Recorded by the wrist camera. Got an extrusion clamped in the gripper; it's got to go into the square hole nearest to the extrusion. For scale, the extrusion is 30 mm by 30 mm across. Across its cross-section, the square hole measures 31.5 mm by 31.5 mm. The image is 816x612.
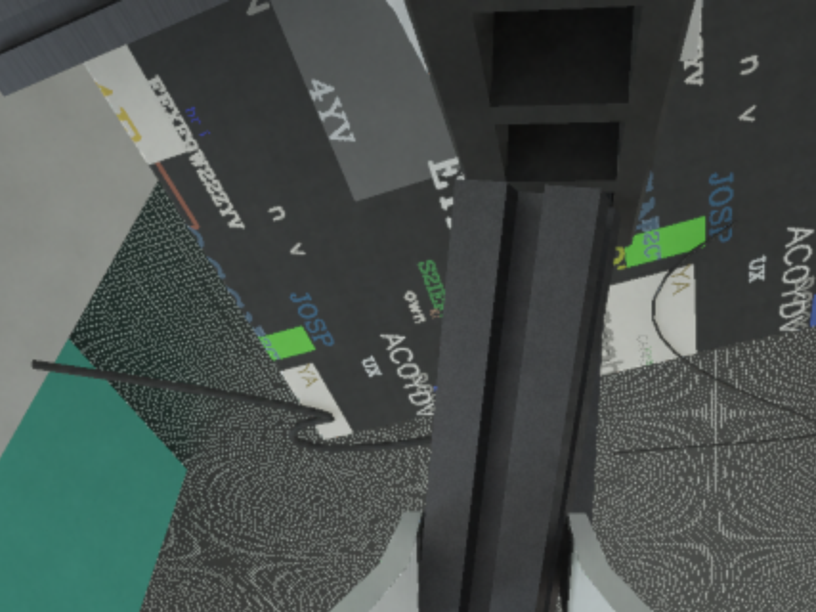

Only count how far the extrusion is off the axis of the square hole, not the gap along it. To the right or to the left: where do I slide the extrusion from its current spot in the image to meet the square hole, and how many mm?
To the right, 1.5 mm
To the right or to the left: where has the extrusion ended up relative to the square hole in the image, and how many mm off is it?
To the left, 1.5 mm
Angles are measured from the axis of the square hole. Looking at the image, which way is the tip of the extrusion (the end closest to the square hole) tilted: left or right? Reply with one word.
right
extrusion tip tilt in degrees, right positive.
5
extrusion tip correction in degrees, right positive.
-5
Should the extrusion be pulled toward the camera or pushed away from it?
pulled
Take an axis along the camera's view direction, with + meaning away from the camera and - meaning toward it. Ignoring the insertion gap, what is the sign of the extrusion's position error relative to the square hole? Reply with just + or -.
+
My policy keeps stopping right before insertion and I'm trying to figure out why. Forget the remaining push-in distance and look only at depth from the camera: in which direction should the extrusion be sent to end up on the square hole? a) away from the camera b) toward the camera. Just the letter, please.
b
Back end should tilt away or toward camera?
toward
